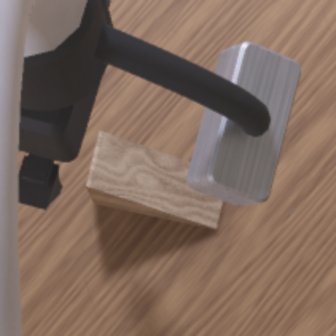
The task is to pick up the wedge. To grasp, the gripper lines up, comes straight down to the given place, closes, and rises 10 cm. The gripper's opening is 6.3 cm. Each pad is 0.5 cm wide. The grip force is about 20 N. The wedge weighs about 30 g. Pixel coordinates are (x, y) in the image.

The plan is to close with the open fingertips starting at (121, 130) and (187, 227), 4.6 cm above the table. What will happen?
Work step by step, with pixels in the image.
Way in: clear.
Between the pads: nothing. They close 0.9 cm short of it.
Answer: The fingers miss it, and close on air.
